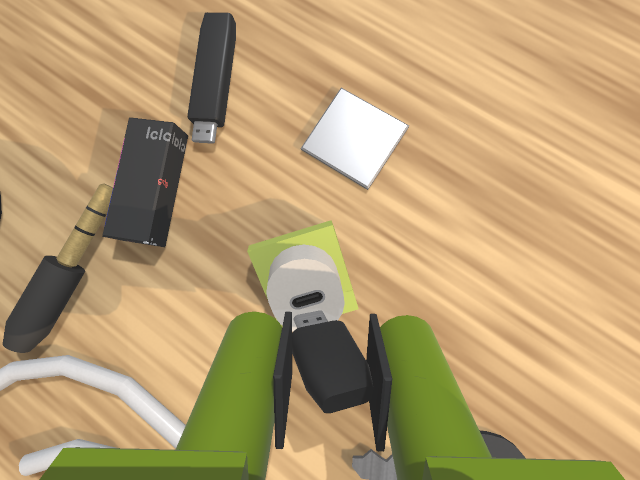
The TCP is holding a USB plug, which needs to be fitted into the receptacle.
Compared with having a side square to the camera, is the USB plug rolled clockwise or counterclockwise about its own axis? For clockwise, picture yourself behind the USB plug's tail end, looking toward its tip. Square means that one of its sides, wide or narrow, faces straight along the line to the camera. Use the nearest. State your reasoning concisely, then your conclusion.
Across its tip, its midline runs from [293, 318] to [322, 312]
Square to the camera, that would run from [294, 322] to [322, 308]
So it's rolled about 21° clockwise
=> Clockwise
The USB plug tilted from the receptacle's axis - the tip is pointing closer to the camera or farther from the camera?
Closer
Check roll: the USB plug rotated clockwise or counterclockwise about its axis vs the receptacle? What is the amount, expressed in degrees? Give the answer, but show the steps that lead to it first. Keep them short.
Across its tip, its midline runs from [293, 318] to [322, 312]
Matched to the receptacle, that would run from [294, 322] to [322, 309]
So it's rolled about 18° clockwise
=> Clockwise, 18 degrees
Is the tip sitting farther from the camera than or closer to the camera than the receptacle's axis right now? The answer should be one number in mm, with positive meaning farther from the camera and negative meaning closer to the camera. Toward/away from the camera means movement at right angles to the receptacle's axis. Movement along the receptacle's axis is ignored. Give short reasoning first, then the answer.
Tip at [308, 315], receptacle at [307, 299]
Gap along the axis ≈ 7.9 mm
Pushed straight in, it lands at [307, 300]
Its miss has a component of 0.3 px farther from the camera
Scale that way ≈ 3.04 px/mm
Offset = 0.3 / 3.04 = 0.1 mm
=> 0.1
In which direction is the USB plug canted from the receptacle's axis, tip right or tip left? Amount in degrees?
Left, 16 degrees
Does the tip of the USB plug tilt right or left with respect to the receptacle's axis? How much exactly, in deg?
Left, 16 degrees
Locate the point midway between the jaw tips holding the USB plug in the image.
[329, 343]
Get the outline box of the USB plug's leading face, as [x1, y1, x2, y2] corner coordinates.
[293, 309, 322, 321]
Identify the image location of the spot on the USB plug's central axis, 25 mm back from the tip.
[344, 391]
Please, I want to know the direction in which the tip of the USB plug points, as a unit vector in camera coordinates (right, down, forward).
[-0.33, -0.47, 0.82]
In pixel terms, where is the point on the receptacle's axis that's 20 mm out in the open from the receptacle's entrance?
[309, 344]
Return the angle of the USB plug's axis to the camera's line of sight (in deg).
44 degrees
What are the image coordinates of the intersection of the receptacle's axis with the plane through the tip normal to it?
[308, 315]
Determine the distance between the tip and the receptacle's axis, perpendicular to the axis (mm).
0.1 mm
